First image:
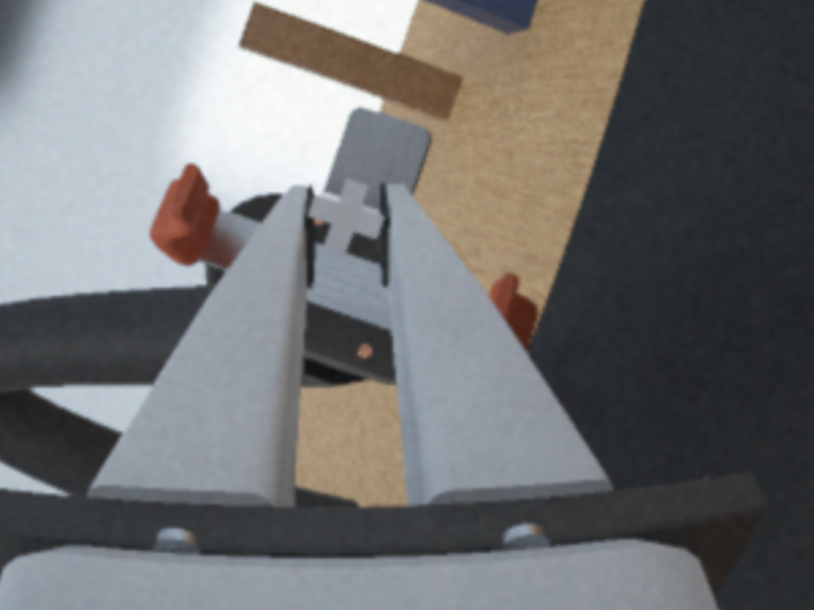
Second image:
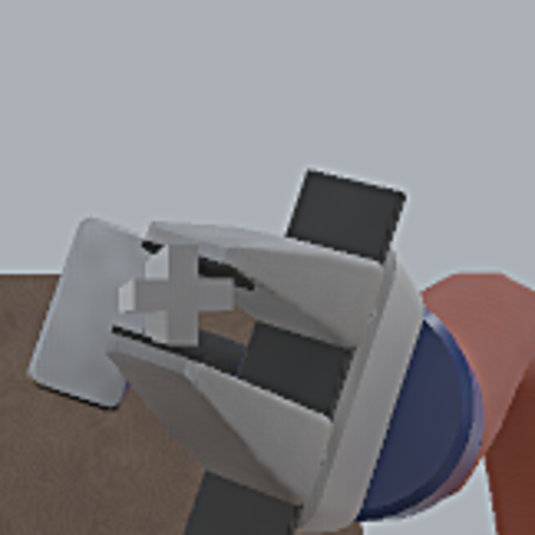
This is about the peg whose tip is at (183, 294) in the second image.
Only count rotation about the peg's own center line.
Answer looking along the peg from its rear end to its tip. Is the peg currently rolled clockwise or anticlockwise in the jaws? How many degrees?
19° clockwise
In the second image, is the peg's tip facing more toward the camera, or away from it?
Toward
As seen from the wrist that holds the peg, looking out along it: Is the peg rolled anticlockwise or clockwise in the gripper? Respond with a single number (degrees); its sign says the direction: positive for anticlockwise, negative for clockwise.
-19
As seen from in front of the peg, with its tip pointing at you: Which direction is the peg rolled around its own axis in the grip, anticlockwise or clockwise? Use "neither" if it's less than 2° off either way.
Anticlockwise
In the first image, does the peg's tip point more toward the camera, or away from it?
Away
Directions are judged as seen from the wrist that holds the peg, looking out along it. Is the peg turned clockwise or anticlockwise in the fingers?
Clockwise
